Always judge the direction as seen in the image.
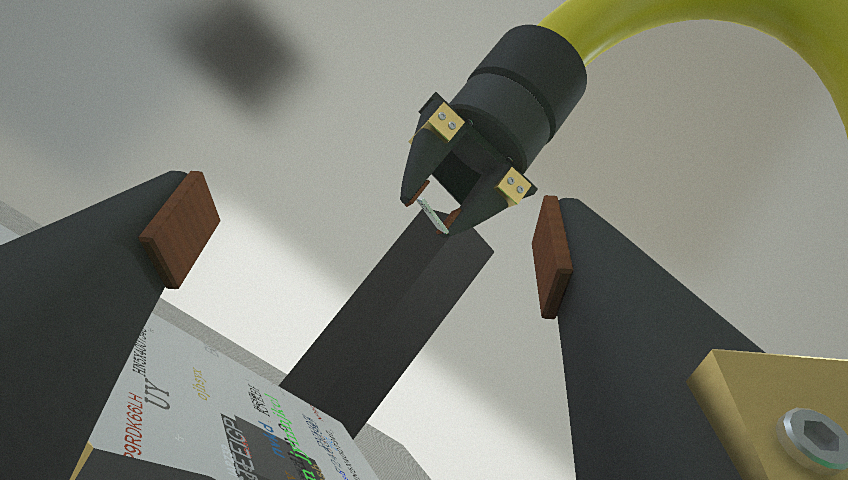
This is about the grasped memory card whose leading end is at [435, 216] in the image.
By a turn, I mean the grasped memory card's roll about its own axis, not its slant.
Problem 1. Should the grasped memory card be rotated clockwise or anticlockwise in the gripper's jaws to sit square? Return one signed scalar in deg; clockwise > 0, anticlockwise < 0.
-11.9
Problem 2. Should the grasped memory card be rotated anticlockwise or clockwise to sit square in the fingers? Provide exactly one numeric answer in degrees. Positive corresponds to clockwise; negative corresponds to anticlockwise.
-11.9
